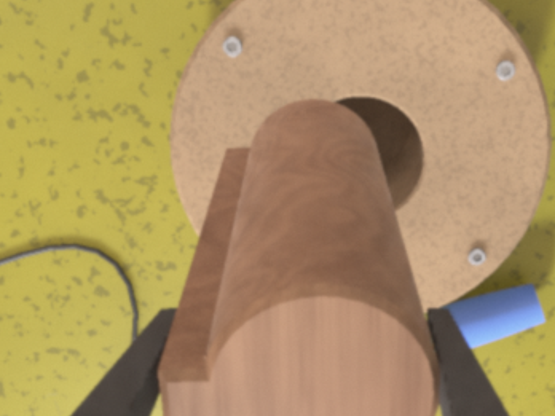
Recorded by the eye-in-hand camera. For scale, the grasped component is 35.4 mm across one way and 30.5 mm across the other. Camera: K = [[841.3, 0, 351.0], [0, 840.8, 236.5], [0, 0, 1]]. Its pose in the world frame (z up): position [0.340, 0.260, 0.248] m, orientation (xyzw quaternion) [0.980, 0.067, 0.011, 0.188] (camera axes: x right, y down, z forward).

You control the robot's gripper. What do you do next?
Tilt the grasped component's back end 3.2 degrees left, pivoting on its tip. Twist it 4.9 degrees clockwise, as seen from its back end. Shift the grasped component 12 mm right and 7 mm to the far side. Then slide it straight in.

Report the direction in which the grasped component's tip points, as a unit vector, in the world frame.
[-0.06, 0.00, -1.00]

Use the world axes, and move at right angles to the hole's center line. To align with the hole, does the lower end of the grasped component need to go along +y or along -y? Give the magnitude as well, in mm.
-y, 6 mm

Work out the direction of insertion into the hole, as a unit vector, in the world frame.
[0.00, 0.00, -1.00]

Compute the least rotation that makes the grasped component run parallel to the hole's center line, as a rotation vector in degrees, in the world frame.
[0, -3, 0]
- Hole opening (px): (360, 159)
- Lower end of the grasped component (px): (313, 161)
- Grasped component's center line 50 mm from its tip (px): (316, 242)
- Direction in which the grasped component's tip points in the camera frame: [-0.05, -0.38, 0.93]
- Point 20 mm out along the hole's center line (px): (361, 181)
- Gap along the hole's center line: 29 mm
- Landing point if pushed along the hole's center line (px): (318, 130)
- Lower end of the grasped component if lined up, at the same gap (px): (361, 193)
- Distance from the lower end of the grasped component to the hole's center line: 14 mm
